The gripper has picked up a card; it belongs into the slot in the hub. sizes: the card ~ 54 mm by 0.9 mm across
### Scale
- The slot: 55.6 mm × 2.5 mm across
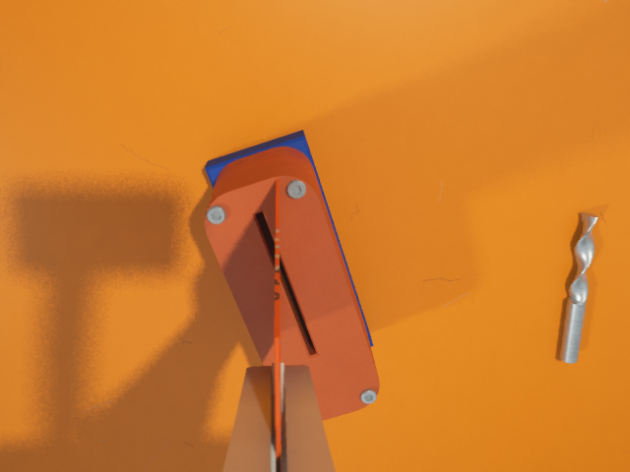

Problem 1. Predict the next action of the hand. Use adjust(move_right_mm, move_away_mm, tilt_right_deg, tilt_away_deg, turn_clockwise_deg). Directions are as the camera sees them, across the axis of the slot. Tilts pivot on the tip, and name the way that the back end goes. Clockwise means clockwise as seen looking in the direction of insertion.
adjust(2.9, 10.4, 0, 0, -19)
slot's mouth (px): (287, 288)
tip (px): (278, 260)
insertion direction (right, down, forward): [-0.06, -0.41, 0.91]
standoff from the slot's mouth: 0.2 mm
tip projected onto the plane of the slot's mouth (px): (278, 260)
